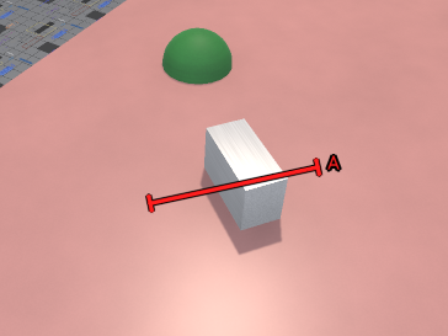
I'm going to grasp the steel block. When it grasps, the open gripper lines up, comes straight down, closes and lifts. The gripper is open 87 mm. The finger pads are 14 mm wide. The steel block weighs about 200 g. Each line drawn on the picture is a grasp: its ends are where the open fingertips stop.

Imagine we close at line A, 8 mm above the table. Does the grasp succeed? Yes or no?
Yes
